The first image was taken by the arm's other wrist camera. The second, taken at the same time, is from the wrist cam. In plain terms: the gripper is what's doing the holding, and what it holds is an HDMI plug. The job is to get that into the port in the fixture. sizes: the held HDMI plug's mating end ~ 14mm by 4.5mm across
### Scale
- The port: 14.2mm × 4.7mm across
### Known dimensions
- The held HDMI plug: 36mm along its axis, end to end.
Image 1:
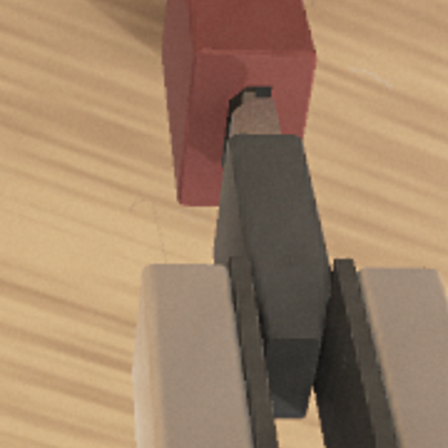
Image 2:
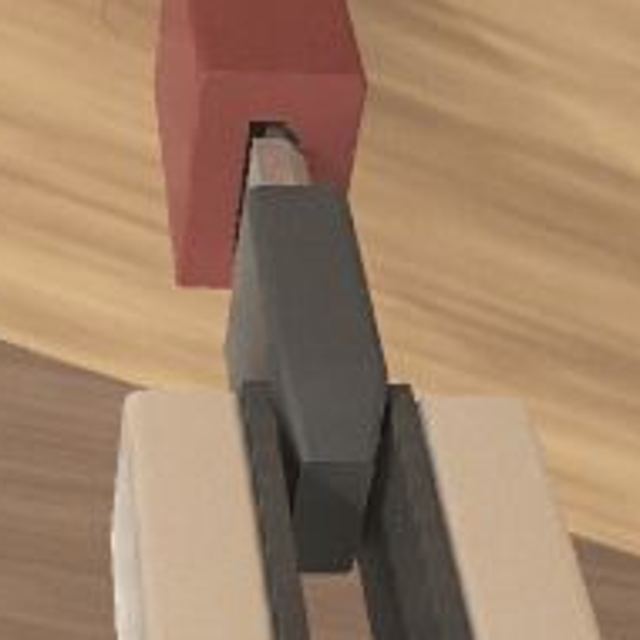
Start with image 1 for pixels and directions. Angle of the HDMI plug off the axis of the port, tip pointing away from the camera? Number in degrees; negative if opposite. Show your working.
If it were straight, the HDMI plug would be seen about 40° from end-on
It's seen about 40° from end-on
Its tail end leans 40 - 40 = 0°
Answer: 0
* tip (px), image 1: (247, 144)
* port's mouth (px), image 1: (245, 133)
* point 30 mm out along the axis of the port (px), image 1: (277, 320)
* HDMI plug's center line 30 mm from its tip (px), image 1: (280, 335)
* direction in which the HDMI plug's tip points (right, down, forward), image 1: [-0.01, -0.62, 0.79]
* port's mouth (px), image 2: (268, 188)
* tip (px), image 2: (270, 202)
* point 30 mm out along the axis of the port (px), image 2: (313, 439)
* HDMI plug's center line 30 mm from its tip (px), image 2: (316, 458)
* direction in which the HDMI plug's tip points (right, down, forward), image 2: [-0.01, -0.61, 0.79]
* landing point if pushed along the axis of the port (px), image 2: (268, 188)
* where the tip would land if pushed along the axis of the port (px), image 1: (245, 134)
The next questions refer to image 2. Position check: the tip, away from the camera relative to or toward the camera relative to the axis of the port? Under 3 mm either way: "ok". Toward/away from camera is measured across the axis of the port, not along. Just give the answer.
ok
